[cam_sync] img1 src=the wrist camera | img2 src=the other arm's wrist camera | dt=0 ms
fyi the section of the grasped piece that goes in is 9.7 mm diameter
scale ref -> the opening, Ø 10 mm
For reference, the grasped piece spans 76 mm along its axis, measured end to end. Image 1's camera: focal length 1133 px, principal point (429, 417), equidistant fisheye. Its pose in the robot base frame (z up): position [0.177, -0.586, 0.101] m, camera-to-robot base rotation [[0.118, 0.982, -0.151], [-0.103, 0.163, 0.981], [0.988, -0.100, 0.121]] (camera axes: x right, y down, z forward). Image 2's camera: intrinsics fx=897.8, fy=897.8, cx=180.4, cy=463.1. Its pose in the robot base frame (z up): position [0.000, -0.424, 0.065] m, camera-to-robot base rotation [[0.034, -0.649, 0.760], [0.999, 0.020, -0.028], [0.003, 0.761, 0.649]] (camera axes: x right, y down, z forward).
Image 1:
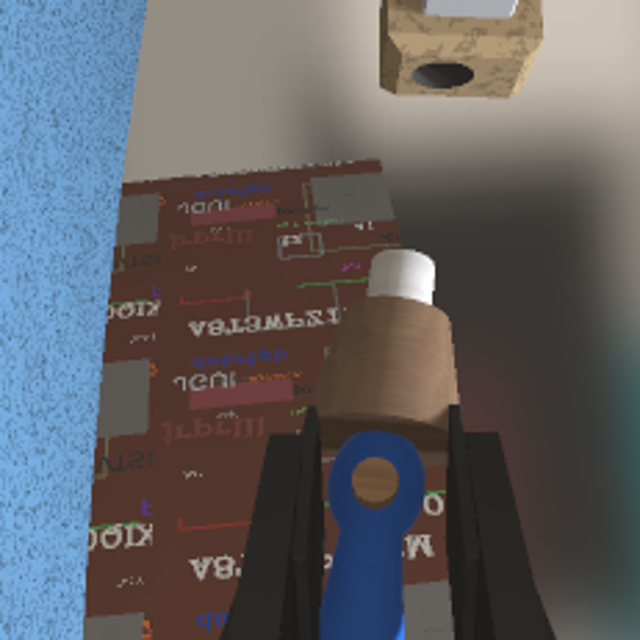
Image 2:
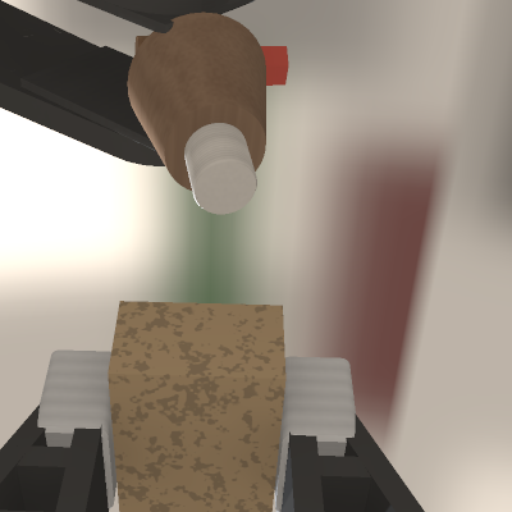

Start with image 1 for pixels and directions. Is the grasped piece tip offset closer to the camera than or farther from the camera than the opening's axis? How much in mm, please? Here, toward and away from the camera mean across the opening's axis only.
2.4 mm farther
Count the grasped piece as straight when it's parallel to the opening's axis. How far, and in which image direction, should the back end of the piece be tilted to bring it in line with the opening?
7° to the right
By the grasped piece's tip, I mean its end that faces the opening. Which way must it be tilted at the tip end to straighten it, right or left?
left
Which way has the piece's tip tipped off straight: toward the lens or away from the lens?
Away from the lens, by 12°.
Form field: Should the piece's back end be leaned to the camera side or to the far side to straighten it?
The back end should be leaned 12° to the far side.
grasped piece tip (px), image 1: (403, 263)
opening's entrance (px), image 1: (442, 75)
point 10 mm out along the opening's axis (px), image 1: (444, 133)
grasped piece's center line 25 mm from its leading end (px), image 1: (384, 418)
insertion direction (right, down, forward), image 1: [-0.02, -0.99, 0.14]
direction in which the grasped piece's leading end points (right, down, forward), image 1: [0.10, -0.94, 0.34]
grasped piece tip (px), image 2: (225, 188)
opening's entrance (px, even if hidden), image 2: (196, 350)
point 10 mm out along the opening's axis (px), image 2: (199, 304)
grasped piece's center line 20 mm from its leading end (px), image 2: (205, 111)
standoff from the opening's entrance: 30.3 mm
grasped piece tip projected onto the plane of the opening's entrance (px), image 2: (221, 312)
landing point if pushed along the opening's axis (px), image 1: (401, 82)
